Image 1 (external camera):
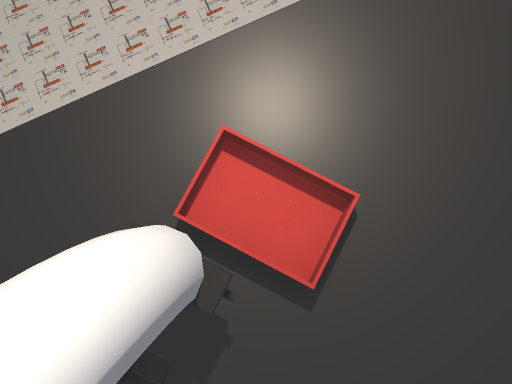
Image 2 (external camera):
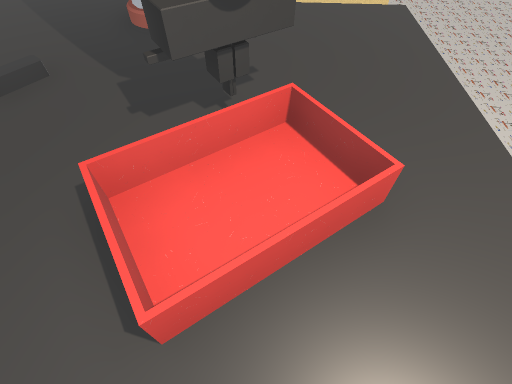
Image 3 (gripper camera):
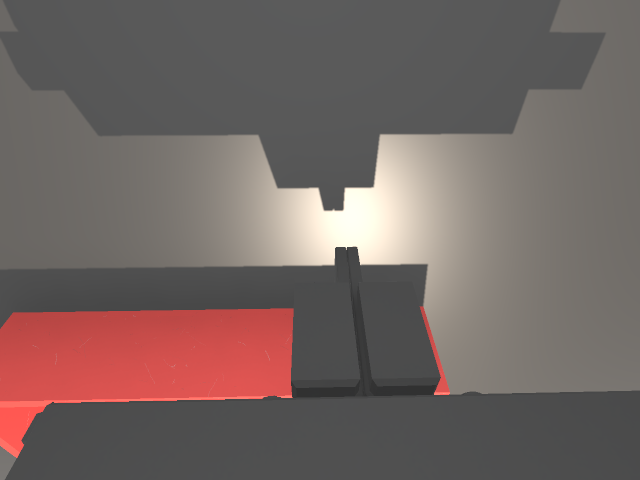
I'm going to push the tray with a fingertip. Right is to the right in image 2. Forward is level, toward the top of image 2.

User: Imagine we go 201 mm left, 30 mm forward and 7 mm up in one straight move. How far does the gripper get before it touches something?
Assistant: All the way
